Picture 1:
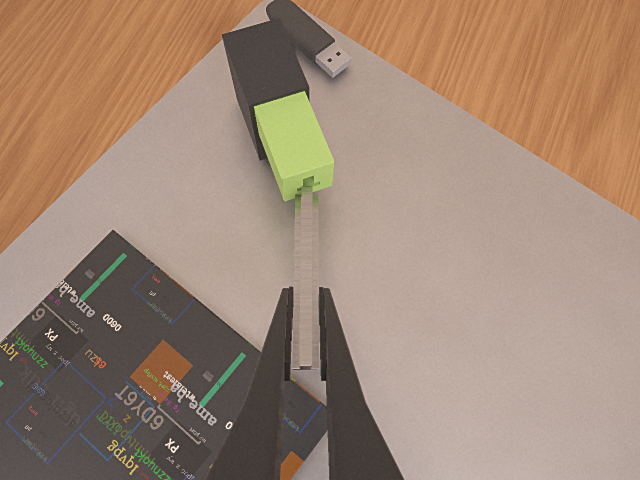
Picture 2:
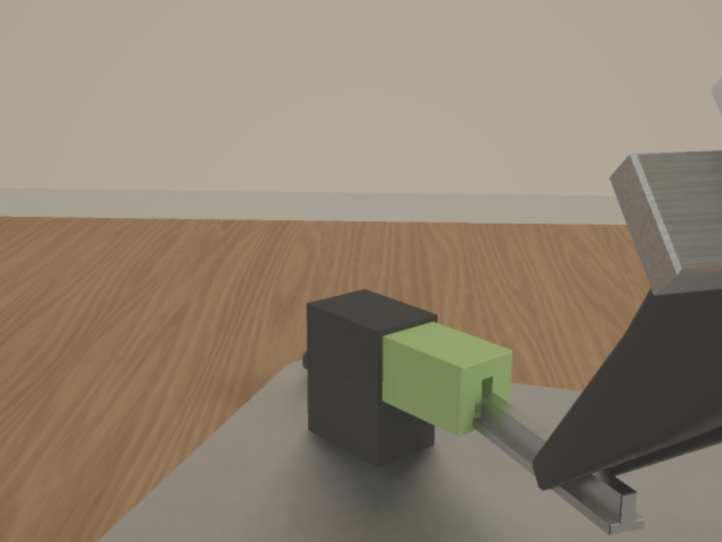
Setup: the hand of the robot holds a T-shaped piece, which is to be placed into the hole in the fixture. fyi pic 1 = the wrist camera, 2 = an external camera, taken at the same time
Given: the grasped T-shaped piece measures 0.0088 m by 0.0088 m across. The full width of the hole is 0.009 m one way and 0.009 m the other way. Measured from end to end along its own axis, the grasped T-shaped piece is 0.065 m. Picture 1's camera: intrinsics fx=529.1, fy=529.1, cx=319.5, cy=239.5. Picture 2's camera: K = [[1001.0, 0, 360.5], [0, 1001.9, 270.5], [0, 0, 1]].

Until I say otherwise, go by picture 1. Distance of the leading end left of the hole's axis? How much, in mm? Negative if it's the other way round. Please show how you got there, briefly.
Leading end at [306, 191], hole at [308, 182]
Gap along the axis ≈ 1.5 mm
Pushed straight in, it lands at [305, 188]
Its miss has a component of 4.8 px left
Scale that way ≈ 2.7 px/mm
Offset = 4.8 / 2.7 = 1.8 mm
Final answer: 1.8
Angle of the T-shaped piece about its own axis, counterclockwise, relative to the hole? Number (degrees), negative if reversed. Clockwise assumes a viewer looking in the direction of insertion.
-1
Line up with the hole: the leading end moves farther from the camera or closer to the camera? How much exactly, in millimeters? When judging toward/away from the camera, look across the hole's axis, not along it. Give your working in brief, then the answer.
Picture 1: leading end at [306, 191], hole at [308, 182]
Picture 2: leading end at [487, 409], hole at [486, 393]
Let g be the gap along the axis, d the offset away from picture 1's camera, and s the offset to the right in picture 1
s ≈ -1.8 mm
In picture 1 it looks 2.8 mm out along the axis: 0.91 g + 0.41 d = 2.8
In picture 2 it looks 3.8 mm across the axis (down is positive): 0.79 d - 0.62 s = 3.8
Solving: g = 1.5 mm, d = 3.4 mm
Final answer: closer, 3.4 mm
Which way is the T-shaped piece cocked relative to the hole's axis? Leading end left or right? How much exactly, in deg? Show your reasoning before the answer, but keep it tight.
Leading end at [306, 191]
50 mm back along its center line: [305, 323]
If it were straight, that would be at [356, 316]
The difference has a component of 48.8 px left
At about 2.94 px/mm, that's 48.8 / 2.94 = 16.6 mm
Its tail end leans asin(16.6 / 50) = 19° that way, so its leading end points right
Final answer: right, 19°
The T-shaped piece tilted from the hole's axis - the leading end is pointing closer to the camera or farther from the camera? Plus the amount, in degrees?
farther, 6°
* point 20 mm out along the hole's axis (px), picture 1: [327, 230]
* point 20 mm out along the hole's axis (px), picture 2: [544, 417]
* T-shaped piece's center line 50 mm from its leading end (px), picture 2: [589, 484]
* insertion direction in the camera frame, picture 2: [-0.64, -0.21, 0.73]
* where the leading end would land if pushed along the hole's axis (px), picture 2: [483, 407]
